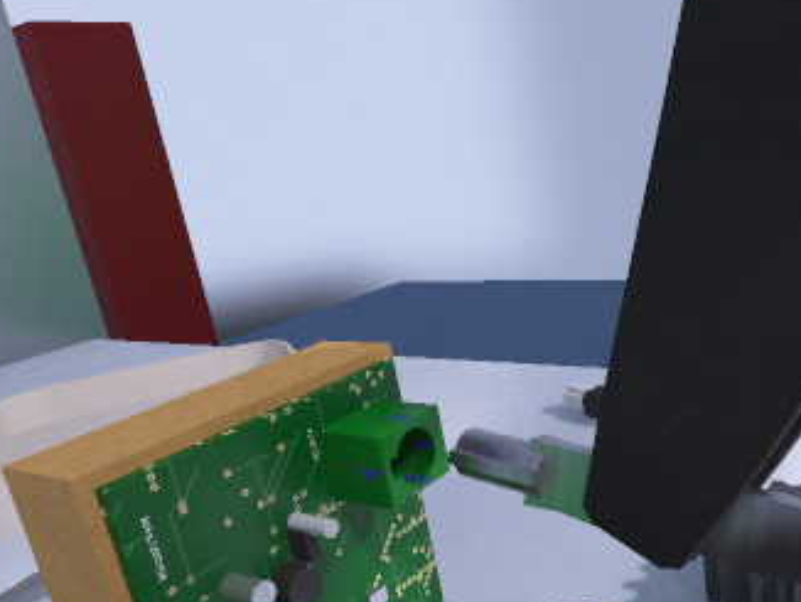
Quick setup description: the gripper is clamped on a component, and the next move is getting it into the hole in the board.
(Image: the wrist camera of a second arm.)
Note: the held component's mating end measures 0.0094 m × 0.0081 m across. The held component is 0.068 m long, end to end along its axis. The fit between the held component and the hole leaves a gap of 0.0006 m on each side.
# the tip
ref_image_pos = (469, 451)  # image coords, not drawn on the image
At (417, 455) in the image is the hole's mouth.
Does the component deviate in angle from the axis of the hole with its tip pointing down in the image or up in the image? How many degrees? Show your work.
Tip at (469, 451)
50 mm back along its center line: (767, 532)
If it were straight, that would be at (771, 485)
The difference has a component of 47.0 px down in the image
At about 7.67 px/mm, that's 47.0 / 7.67 = 6.1 mm
Its rear end leans asin(6.1 / 50) = 7° that way, so its tip points up in the image
=> Up, 7°

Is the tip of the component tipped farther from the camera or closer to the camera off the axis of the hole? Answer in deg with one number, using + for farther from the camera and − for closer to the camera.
-2

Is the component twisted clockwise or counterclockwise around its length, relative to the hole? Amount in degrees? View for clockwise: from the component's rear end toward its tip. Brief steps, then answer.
Across its tip, its midline runs from (467, 474) to (471, 428)
Matched to the hole, that would run from (470, 472) to (467, 429)
So it's rolled about 15° clockwise
=> Clockwise, 15°

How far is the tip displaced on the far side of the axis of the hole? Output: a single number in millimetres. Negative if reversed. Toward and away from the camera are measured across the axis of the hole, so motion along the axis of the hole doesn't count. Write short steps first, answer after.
Tip at (469, 451), hole at (417, 455)
Gap along the axis ≈ 9.7 mm
Pushed straight in, it lands at (423, 446)
Its miss has a component of 4.7 px farther from the camera
Scale that way ≈ 4.05 px/mm
Offset = 4.7 / 4.05 = 1.2 mm
=> 1.2

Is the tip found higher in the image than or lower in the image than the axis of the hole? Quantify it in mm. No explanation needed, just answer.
Higher, 1.7 mm

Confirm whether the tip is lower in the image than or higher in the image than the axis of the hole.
Higher

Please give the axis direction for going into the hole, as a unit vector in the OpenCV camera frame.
[-0.86, -0.05, 0.51]

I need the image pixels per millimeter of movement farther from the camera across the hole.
4.1

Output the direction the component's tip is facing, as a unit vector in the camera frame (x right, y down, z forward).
[-0.86, -0.18, 0.49]
